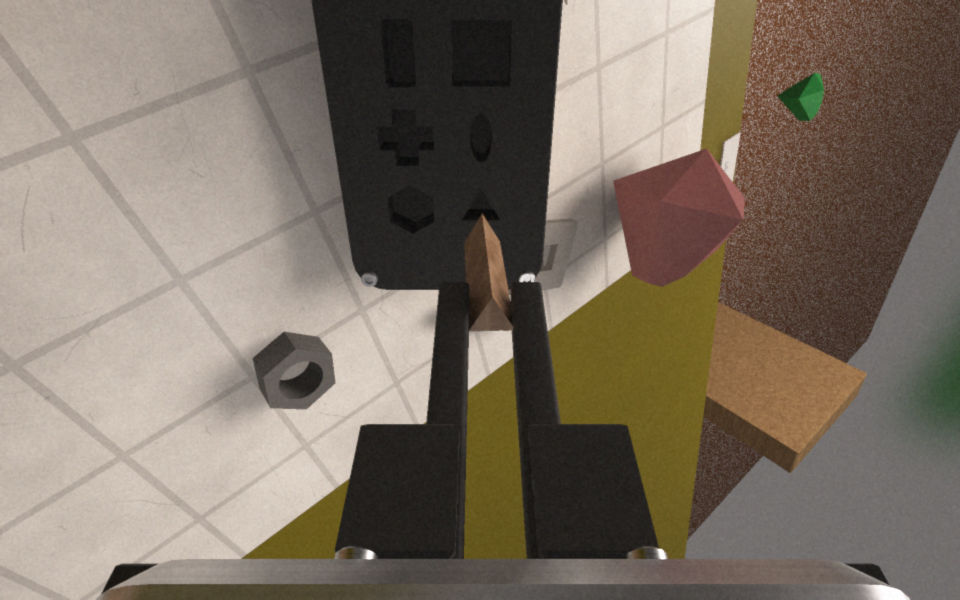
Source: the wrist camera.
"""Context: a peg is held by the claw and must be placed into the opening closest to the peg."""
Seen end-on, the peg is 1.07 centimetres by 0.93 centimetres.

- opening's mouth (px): (481, 209)
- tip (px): (482, 232)
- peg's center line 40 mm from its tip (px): (490, 307)
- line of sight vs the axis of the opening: 23°
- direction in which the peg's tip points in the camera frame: [-0.05, -0.55, 0.84]
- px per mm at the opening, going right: 3.0
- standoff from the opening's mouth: 20.3 mm
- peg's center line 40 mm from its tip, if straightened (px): (483, 307)
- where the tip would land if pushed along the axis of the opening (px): (481, 206)

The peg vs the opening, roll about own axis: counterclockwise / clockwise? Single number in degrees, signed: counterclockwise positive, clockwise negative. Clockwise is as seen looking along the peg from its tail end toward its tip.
0

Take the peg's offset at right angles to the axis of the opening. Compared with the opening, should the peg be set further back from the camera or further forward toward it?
Further back

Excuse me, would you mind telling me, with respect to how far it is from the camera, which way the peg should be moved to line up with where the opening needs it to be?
Farther from the camera

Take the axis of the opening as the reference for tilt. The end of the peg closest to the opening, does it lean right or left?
It leans left.
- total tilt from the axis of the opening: 2°
